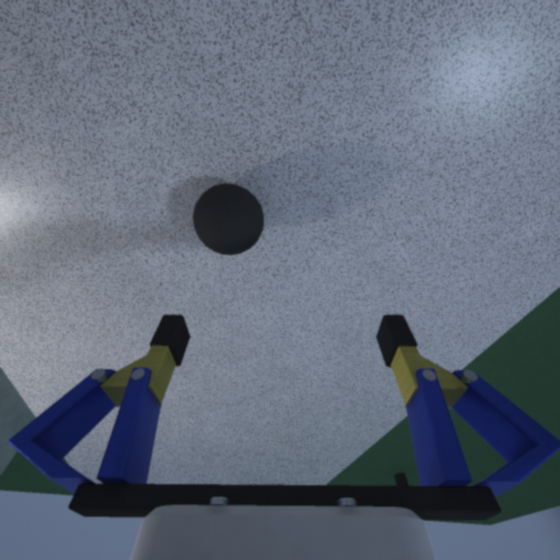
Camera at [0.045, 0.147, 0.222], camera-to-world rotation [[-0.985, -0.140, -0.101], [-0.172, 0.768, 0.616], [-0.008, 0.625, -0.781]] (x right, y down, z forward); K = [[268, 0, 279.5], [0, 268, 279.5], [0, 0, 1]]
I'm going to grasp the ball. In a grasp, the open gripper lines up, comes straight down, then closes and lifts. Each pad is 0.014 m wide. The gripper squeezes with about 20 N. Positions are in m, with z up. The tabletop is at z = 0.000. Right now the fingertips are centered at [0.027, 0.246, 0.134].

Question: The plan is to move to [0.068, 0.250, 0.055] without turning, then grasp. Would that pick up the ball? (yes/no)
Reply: no

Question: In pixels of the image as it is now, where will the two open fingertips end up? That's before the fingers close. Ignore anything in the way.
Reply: [160, 240] and [291, 240]

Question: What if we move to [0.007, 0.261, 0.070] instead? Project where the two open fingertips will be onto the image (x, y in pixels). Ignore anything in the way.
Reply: [241, 276] and [372, 276]

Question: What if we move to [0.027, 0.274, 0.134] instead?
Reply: [189, 360] and [358, 360]

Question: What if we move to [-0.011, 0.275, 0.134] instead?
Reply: [256, 368] and [420, 369]

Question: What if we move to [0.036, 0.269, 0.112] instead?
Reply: [184, 323] and [339, 323]

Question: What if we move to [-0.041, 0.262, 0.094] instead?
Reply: [308, 310] and [449, 310]

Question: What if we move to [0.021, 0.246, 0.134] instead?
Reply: [199, 327] and [390, 327]

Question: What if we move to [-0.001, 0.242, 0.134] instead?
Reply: [245, 327] and [436, 328]
